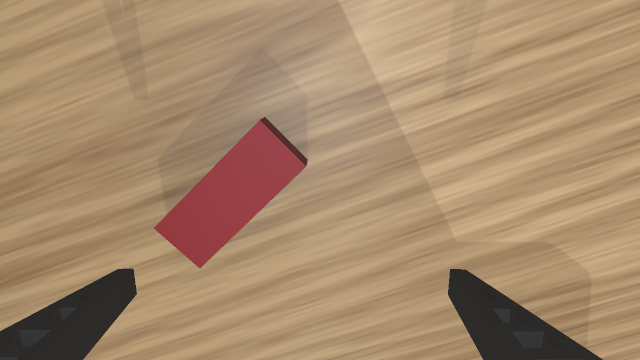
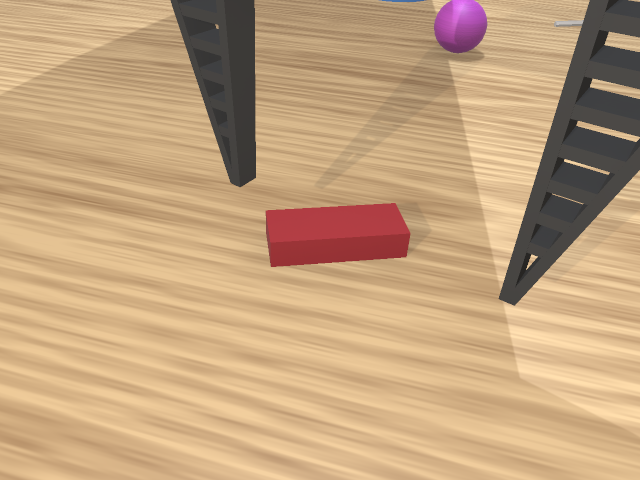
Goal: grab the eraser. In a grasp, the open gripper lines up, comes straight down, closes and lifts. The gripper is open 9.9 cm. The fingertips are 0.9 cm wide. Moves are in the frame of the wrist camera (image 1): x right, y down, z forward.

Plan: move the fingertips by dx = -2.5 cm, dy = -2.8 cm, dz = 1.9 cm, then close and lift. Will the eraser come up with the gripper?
Yes.

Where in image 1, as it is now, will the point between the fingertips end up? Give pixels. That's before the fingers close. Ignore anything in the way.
(227, 191)

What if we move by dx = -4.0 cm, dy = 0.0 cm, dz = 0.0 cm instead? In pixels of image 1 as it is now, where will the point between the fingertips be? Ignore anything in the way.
(165, 282)

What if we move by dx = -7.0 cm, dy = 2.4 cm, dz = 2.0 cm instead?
(104, 332)

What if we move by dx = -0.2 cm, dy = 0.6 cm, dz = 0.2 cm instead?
(287, 299)

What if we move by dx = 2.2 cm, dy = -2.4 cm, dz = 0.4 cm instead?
(361, 203)

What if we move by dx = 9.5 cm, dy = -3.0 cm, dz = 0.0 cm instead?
(592, 187)

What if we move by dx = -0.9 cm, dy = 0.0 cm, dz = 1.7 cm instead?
(269, 269)
